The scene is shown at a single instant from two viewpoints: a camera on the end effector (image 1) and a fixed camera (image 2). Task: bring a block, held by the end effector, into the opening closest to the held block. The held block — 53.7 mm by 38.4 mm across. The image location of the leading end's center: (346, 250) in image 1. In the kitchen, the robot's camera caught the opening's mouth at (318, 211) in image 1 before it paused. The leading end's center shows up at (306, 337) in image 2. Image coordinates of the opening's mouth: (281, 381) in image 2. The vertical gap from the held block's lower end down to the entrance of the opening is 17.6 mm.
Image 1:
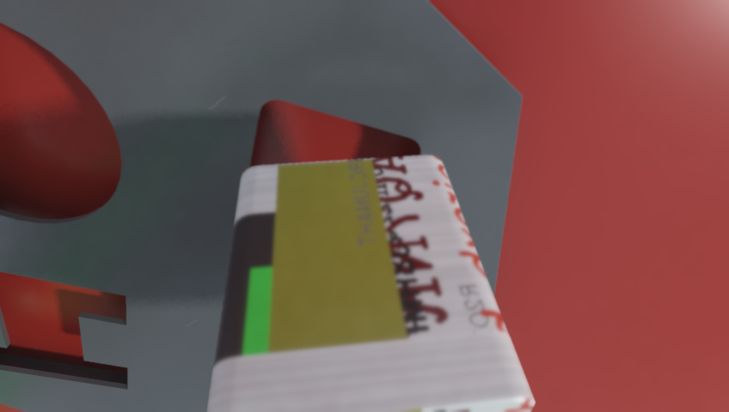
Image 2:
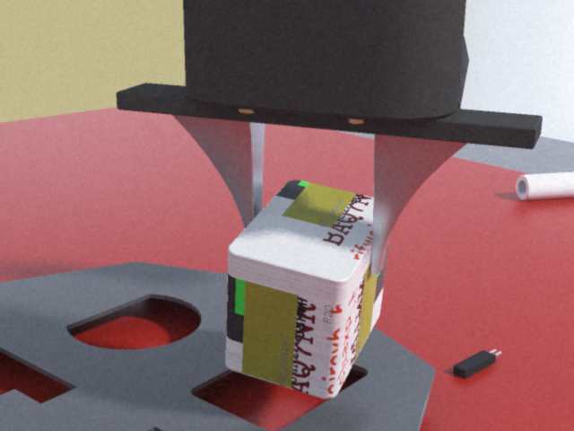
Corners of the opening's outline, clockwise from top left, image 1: (262, 94), (427, 143), (359, 294), (231, 267)
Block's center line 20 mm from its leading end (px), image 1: (355, 329)
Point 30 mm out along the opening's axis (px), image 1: (307, 295)
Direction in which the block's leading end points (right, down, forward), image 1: [-0.11, -0.71, 0.70]
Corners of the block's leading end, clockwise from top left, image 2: (283, 283), (382, 310), (333, 402), (221, 367)
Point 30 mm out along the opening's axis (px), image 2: (283, 302)
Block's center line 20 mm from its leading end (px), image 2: (310, 289)
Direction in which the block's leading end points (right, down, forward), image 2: [-0.05, 0.87, 0.49]
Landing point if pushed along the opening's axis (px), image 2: (304, 383)
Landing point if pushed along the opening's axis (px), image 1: (348, 206)
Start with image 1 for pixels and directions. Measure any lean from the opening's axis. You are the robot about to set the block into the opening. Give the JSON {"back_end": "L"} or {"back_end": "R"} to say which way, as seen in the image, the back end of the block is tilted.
{"back_end": "R"}
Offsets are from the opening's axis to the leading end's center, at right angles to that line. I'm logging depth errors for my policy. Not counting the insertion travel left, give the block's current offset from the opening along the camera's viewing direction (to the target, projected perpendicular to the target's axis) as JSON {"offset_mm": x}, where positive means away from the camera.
{"offset_mm": -2.6}
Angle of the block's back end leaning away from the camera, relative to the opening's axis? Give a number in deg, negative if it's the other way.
+10
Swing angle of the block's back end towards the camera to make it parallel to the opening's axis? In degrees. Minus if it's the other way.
+10
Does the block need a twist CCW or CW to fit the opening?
It needs an 18° twist CW.
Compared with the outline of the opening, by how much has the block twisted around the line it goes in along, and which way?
Anticlockwise, 18°.
